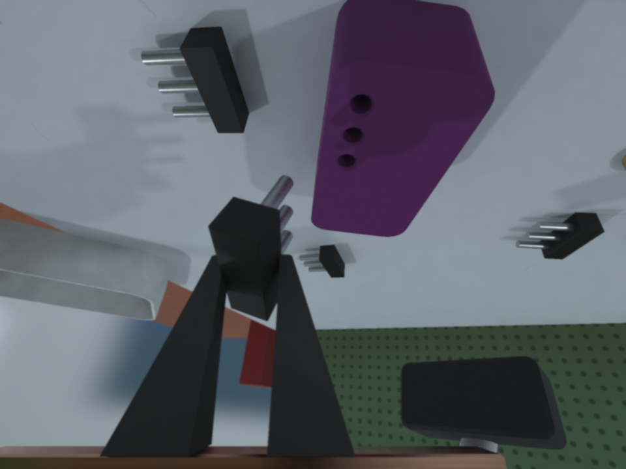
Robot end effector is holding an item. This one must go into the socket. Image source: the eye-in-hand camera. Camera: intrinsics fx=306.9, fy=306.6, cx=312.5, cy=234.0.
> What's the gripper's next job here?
Tilt the item's rear end 16 degrees to the right and 13 degrees further from the camera, pivoting on its leading end. Roll it 5 degrees clockwise, as seen from its rear end. Shift the item 19.4 mm to the right and 15.0 mm nearer to the camera. Then guide it straight in.

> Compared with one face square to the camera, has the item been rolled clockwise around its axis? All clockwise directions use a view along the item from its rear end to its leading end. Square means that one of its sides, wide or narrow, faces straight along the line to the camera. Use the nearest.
No
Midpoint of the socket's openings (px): [352, 136]
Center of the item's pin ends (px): [286, 210]
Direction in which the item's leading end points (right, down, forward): [0.34, -0.67, 0.66]
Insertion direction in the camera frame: [0.09, -0.86, 0.50]
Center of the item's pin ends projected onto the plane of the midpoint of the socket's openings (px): [294, 162]
